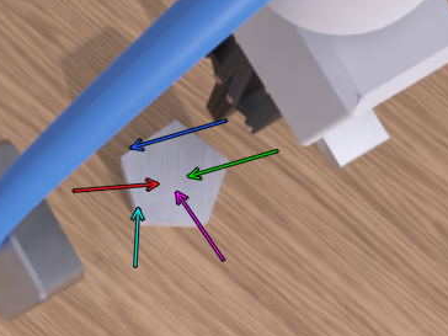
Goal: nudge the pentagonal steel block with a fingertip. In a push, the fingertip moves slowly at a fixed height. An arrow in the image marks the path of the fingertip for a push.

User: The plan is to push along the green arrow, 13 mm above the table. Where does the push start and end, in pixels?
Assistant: From (277, 151) to (189, 176)

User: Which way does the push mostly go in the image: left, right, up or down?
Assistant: left

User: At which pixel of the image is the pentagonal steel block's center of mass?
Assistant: (171, 180)

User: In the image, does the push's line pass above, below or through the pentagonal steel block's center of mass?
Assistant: Through it

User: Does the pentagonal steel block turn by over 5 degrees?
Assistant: No
